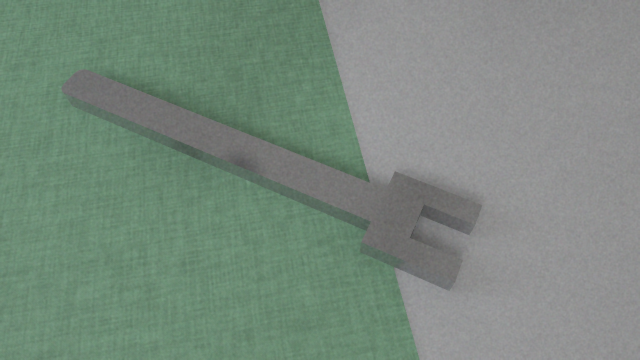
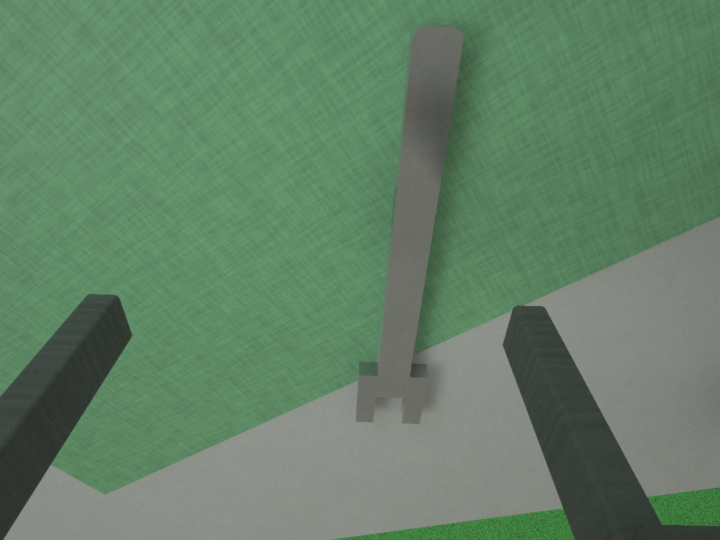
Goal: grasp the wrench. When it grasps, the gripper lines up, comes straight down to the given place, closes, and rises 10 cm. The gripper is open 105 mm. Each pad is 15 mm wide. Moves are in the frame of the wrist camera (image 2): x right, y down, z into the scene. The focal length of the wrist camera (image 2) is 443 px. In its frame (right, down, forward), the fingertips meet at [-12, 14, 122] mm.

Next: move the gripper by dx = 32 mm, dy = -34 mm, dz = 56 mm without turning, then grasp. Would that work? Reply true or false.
true
